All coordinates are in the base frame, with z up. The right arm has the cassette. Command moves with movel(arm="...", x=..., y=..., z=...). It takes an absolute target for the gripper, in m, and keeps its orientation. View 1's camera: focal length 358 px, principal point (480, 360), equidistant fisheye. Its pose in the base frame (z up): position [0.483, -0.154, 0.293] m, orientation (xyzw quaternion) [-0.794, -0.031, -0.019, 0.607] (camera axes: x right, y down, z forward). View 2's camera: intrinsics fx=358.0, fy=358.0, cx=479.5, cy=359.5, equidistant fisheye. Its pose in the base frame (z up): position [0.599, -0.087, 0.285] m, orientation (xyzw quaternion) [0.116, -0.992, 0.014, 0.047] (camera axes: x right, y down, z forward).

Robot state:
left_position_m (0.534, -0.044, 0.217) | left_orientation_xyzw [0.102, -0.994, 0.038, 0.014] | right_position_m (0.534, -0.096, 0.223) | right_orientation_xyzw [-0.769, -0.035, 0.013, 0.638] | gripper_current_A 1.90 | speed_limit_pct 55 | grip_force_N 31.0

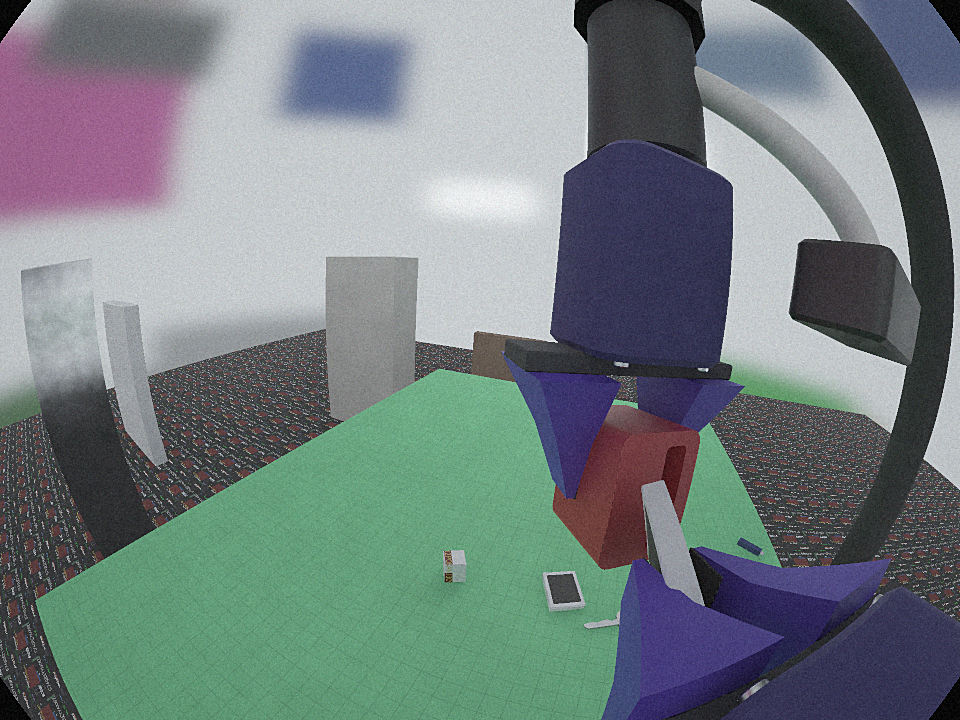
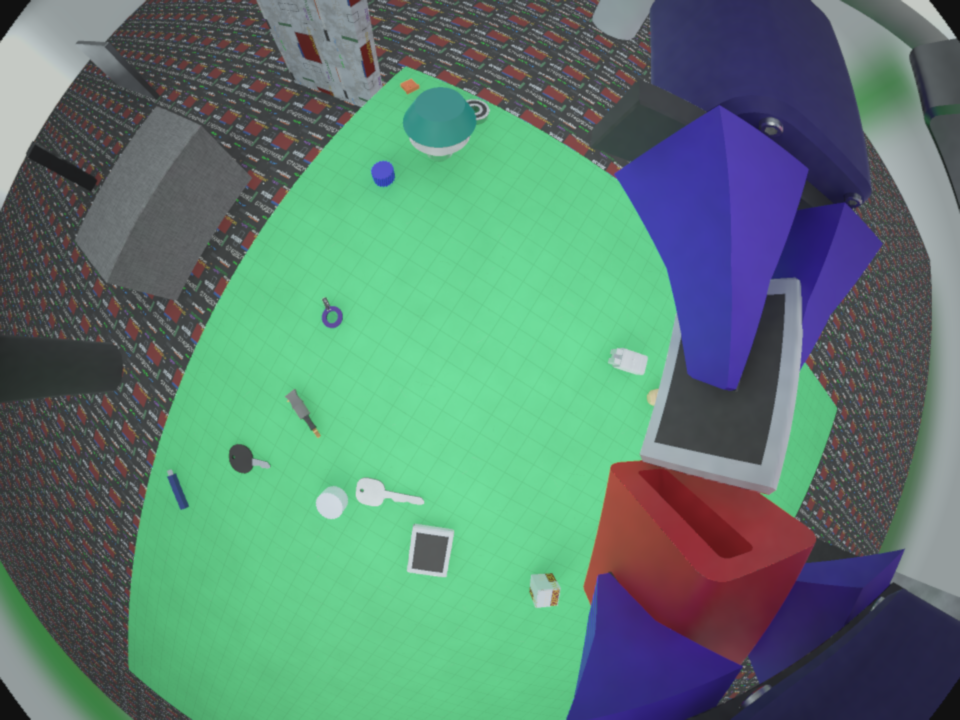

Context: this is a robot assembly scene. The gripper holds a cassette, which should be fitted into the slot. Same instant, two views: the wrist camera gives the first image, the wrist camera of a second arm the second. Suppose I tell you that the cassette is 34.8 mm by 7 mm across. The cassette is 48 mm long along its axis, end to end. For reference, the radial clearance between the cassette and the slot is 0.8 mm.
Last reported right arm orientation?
[-0.769, -0.035, 0.013, 0.638]
